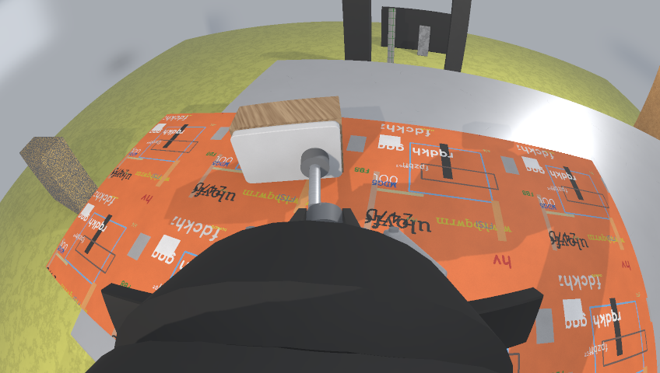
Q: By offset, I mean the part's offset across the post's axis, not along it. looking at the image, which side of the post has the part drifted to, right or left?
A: right
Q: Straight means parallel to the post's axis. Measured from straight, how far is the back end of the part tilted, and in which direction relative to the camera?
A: 4°, away from the camera
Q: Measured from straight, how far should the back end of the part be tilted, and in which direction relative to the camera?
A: 4°, toward the camera
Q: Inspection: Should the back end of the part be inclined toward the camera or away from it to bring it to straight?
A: The back end should be inclined 4° toward the camera.
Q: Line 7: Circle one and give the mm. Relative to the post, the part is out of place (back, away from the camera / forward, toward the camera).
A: Forward, toward the camera, 7.2 mm
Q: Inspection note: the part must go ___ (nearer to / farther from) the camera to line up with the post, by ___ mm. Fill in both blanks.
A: Farther from, 7.2 mm
